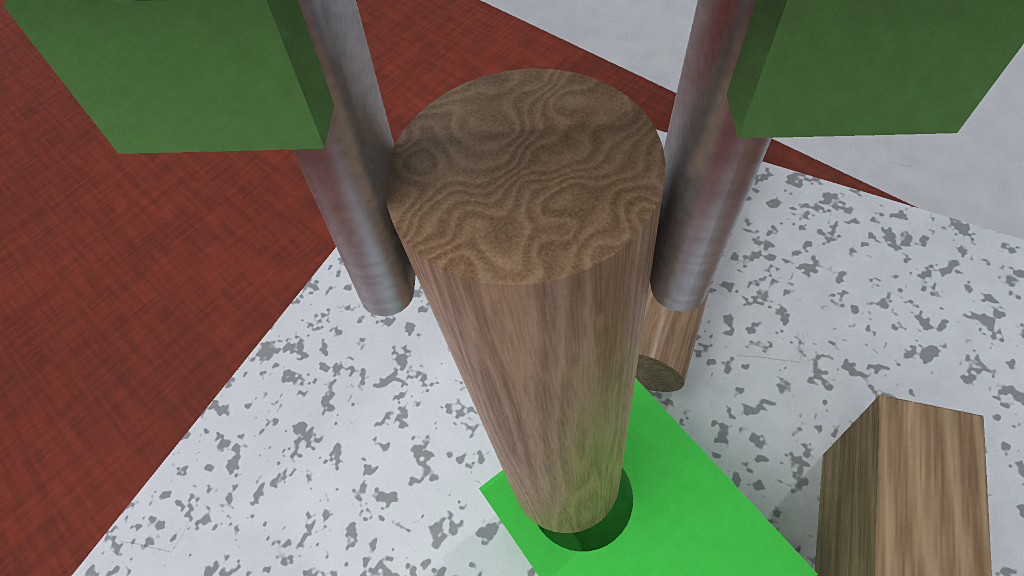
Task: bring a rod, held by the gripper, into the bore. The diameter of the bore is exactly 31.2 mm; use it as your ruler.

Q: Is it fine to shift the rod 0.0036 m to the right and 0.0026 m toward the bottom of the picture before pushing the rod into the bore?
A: Not yet. Swing the rod's back end 2 degrees to the left, pivoting on its tip. Then make that move, and guide it straight in.
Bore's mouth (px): (580, 496)
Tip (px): (565, 476)
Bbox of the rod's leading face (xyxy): [512, 424, 619, 533]
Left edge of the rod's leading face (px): (512, 478)
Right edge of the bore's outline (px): (632, 494)
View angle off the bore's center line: 13 degrees
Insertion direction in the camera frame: [0.14, 0.51, 0.85]
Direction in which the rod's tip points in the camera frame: [0.11, 0.51, 0.85]
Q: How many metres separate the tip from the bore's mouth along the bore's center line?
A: Can't tell exactly when looking along the axis: about 0.0010 to 0.0220 m. A look from the side would help.
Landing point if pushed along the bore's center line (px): (568, 488)
